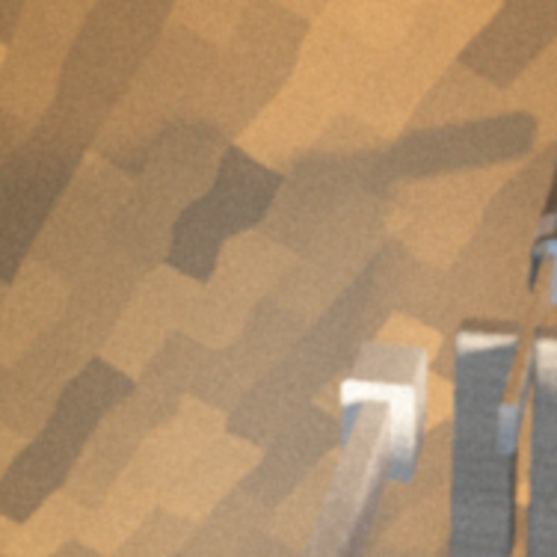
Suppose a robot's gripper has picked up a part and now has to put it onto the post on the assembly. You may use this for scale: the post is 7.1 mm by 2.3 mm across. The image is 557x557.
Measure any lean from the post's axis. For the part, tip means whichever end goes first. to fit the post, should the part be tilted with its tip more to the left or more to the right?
right
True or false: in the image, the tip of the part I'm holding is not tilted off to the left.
False
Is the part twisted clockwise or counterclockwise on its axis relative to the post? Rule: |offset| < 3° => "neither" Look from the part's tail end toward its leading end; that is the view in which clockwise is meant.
neither
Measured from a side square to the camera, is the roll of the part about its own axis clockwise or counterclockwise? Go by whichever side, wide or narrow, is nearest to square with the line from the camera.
counterclockwise
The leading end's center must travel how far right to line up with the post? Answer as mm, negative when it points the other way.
16.0
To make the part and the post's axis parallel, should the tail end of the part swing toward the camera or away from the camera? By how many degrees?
toward, 3°
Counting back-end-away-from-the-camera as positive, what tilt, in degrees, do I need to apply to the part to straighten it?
-3 degrees
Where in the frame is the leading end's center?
x=392, y=390
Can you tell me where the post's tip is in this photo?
x=507, y=428
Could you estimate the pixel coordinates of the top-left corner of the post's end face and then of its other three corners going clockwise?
x=499, y=404, x=517, y=405, x=515, y=453, x=498, y=451
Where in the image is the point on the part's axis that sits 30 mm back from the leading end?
x=348, y=513
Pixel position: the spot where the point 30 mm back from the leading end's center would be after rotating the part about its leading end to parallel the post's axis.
x=345, y=498
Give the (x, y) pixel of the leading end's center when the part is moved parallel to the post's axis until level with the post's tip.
x=396, y=381
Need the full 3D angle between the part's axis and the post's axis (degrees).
4°
